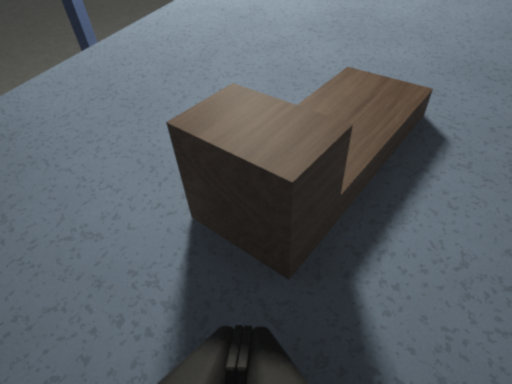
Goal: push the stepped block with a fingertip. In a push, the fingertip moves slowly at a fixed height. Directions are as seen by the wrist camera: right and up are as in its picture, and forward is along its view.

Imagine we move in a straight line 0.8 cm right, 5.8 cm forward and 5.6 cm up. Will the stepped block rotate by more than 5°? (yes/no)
yes

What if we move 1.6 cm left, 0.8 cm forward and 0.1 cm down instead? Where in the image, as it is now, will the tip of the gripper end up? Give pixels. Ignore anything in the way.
(194, 340)

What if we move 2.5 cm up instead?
(244, 266)

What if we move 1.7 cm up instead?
(244, 290)
